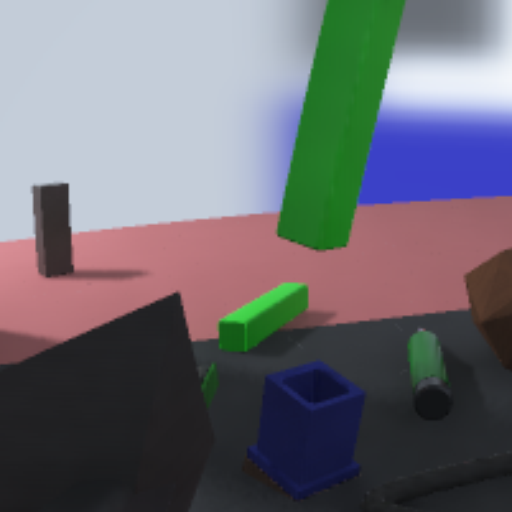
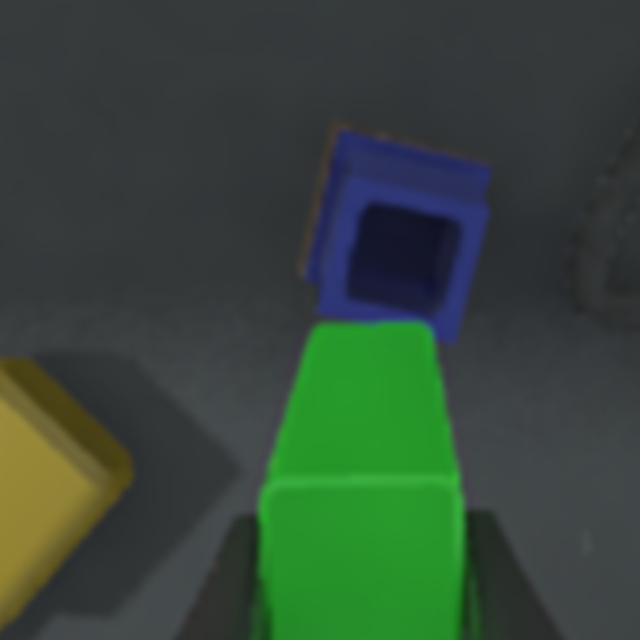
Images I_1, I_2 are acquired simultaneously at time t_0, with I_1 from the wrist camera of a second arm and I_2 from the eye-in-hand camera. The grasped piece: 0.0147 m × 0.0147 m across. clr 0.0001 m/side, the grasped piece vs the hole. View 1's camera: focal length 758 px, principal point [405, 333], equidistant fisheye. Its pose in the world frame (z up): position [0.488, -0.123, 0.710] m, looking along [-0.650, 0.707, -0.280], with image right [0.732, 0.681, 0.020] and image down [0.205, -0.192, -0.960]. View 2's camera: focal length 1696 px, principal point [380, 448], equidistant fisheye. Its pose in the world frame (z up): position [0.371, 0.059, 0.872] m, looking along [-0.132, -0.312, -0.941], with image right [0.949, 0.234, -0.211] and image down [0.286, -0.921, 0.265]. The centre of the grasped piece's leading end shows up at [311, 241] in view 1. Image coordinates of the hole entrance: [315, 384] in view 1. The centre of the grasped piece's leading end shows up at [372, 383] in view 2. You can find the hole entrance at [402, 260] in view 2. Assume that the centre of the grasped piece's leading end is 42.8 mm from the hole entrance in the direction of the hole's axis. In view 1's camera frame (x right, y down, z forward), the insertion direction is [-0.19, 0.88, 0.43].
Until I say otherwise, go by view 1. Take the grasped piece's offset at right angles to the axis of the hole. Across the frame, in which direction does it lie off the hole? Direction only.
left
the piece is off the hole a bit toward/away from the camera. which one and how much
toward, 2 mm
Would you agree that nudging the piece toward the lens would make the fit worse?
Yes
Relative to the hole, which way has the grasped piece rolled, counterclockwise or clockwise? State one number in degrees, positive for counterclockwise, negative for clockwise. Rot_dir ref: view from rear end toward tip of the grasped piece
15
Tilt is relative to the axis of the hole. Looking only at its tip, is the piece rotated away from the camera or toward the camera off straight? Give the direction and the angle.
Toward the camera, 7°
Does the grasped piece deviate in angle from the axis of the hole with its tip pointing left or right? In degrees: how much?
Left, 3 degrees
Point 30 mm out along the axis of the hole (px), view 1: [331, 288]
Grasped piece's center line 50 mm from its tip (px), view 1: [354, 50]
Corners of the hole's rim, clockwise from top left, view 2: [364, 199], [465, 223], [440, 321], [340, 298]
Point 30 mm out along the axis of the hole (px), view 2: [410, 313]
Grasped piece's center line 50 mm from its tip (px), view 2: [367, 475]
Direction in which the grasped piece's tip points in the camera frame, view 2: [0.00, -0.21, 0.98]
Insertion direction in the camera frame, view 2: [-0.02, -0.33, 0.95]
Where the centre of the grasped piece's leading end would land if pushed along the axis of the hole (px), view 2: [367, 297]
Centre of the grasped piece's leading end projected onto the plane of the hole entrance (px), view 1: [290, 383]
